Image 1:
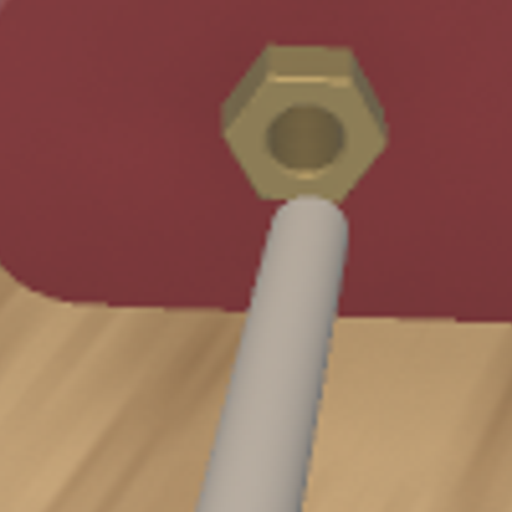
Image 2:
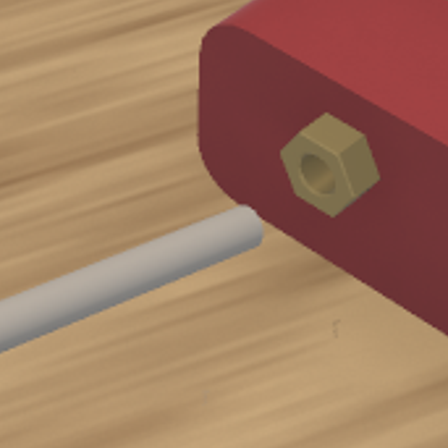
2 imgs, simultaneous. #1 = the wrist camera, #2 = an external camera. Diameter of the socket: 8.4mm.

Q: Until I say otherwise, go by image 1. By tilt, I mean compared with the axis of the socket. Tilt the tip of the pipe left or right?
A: Left
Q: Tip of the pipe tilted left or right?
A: Right
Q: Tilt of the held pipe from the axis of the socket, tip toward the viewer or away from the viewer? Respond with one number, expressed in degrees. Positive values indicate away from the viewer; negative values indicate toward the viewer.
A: +12
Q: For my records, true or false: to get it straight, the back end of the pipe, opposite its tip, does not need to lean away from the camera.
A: False
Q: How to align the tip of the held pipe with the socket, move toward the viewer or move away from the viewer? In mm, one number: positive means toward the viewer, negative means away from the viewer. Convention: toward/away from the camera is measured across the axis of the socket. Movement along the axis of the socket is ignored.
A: 0
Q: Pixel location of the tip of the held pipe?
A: (309, 233)
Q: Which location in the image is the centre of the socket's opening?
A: (305, 141)
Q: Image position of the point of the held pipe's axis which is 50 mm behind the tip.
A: (262, 450)
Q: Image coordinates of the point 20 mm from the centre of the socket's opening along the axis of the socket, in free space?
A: (309, 239)
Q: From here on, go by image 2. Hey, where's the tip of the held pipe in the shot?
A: (247, 226)
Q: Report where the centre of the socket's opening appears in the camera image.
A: (315, 175)
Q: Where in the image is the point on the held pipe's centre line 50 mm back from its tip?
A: (31, 314)
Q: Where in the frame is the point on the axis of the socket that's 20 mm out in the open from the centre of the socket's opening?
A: (244, 229)
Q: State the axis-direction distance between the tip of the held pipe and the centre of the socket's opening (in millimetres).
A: 19 mm
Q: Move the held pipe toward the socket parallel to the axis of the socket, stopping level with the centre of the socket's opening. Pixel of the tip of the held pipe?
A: (315, 175)
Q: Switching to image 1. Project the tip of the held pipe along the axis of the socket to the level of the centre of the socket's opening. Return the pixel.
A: (305, 141)
